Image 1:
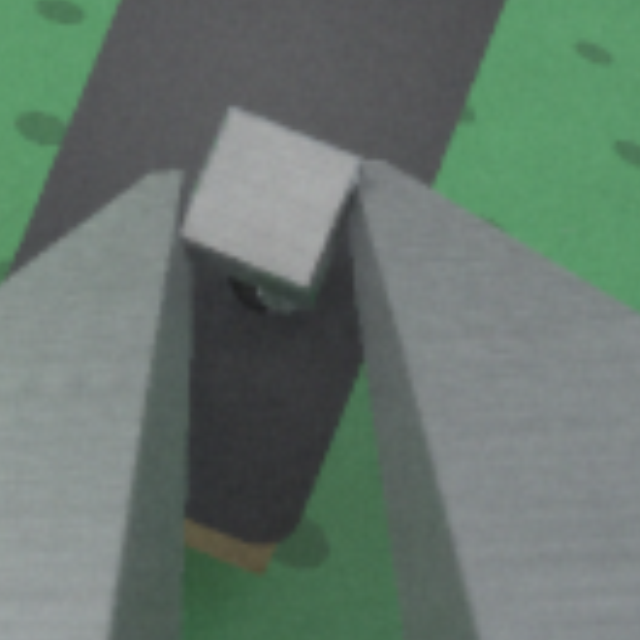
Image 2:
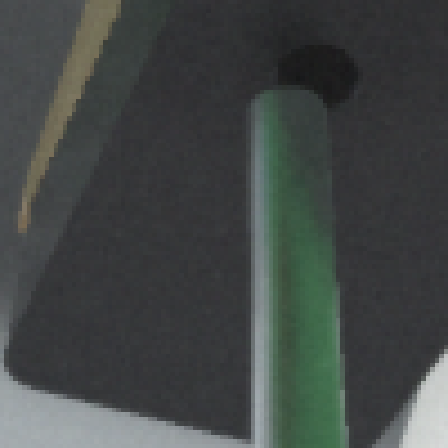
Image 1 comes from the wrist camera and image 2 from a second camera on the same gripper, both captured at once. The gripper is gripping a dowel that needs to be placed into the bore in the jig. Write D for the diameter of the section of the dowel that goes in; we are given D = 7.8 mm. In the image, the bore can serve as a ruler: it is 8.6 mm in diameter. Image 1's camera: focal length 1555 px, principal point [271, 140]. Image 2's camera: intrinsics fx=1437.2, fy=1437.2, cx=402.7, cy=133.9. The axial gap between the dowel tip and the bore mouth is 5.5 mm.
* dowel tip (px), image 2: [287, 112]

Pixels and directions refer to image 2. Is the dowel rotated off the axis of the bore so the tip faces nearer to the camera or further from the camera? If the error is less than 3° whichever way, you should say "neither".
nearer

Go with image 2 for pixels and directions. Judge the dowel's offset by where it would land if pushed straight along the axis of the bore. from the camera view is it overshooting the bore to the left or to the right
to the left

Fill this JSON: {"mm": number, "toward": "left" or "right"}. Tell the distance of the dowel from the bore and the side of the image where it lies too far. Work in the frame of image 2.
{"mm": 3.1, "toward": "left"}
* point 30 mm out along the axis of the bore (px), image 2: [324, 296]
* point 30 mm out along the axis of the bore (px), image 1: [259, 287]
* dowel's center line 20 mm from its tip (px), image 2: [293, 279]
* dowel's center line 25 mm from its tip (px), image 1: [279, 255]
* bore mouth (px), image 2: [316, 80]
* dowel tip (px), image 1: [285, 282]
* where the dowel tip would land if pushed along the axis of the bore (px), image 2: [286, 78]
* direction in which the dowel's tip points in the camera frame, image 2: [-0.08, -0.77, 0.64]
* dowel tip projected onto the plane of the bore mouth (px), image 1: [285, 281]
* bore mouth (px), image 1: [262, 280]

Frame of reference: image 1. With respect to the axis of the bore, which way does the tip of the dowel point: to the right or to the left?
right

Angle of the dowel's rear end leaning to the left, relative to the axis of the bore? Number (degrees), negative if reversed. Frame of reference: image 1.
1.6
